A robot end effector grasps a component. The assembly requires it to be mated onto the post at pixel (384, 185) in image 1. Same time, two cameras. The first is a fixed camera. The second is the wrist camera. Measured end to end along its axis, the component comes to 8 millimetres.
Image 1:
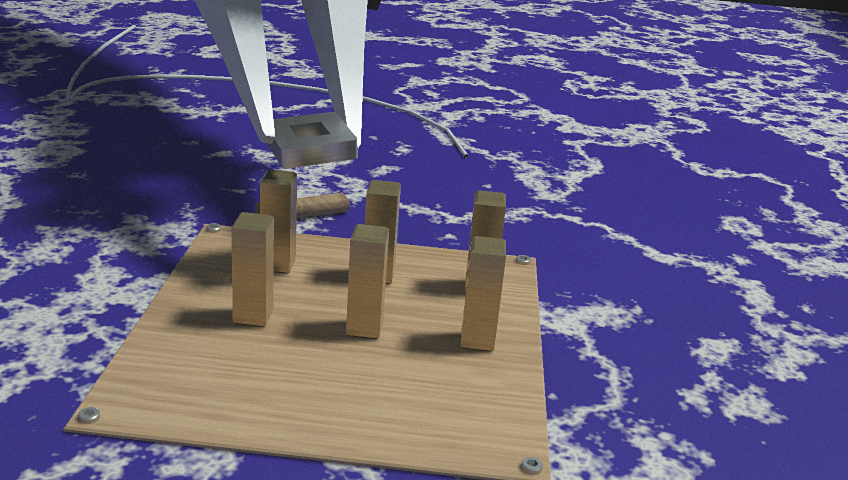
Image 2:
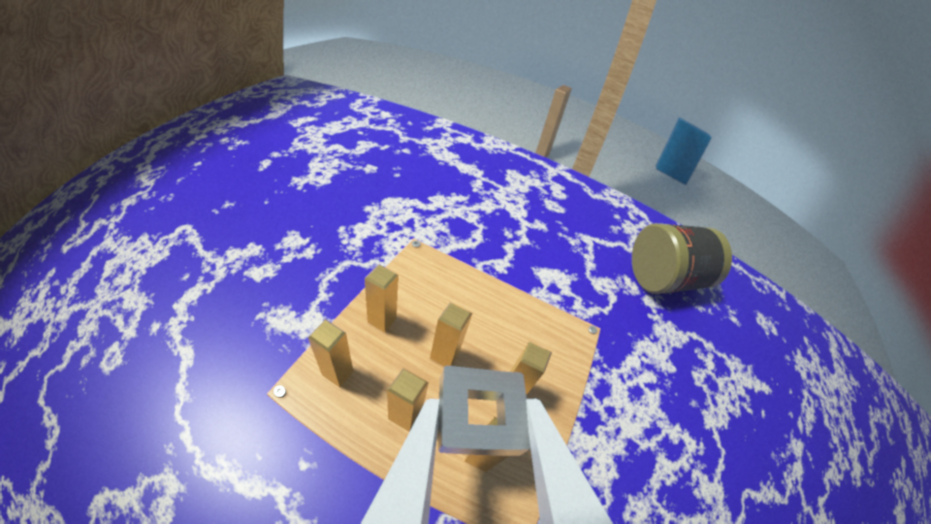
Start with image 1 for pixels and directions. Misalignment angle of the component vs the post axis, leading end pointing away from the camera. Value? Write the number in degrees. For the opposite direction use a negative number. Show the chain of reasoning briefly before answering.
If it were straight, the component would be seen about 69° from end-on
It's seen about 66° from end-on
Its back end leans 69 - 66 = 3° towards the camera, so its leading end points away from the camera
Answer: 3

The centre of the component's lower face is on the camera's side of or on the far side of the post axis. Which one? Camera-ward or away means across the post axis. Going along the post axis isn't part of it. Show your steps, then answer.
Image 1: leading end at x=310, y=148, post at x=384, y=185
Image 2: leading end at x=479, y=415, post at x=408, y=385
Let g be the gap along the axis, d the offset away from image 1's camera, and s the offset to the right in image 1
s ≈ -27.9 mm
In image 1 it looks 11.9 mm out along the axis: 0.92 g + 0.39 d + 0.02 s = 11.9
In image 2 it looks -8.3 mm out along the axis: 0.4 g - 0.87 d + 0.29 s = -8.3
Solving: g = 11.2 mm, d = 5.4 mm
Answer: far side

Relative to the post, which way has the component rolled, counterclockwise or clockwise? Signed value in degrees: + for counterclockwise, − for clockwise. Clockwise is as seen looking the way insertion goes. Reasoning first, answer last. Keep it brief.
Across its leading end, its midline runs from x=272, y=154 to x=346, y=143
Matched to the post, that would run from x=272, y=146 to x=348, y=151
So it's rolled about 27° counterclockwise
Answer: 27

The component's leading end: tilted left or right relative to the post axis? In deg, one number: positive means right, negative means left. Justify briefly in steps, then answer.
Leading end at x=310, y=148
10 mm back along its center line: x=309, y=123
If it were straight, that would be at x=310, y=123
The difference has a component of 1.5 px left
At about 2.75 px/mm, that's 1.5 / 2.75 = 0.5 mm
Its back end leans asin(0.5 / 10) = 3° that way, so its leading end points right
Answer: 3
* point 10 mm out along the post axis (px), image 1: x=385, y=160
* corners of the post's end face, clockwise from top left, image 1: x=373, y=179, x=398, y=182, x=395, y=192, x=369, y=189
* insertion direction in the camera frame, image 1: [-0.07, 0.90, 0.43]
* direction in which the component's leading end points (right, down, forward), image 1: [-0.02, 0.87, 0.49]
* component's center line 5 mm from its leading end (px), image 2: x=484, y=410
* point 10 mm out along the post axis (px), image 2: x=409, y=374
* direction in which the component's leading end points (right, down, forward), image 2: [-0.24, 0.72, 0.65]
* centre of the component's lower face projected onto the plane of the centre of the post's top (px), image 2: x=473, y=425
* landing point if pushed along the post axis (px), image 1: x=309, y=176

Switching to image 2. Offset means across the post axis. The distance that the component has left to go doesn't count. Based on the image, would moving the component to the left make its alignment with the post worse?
No

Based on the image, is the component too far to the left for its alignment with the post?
No
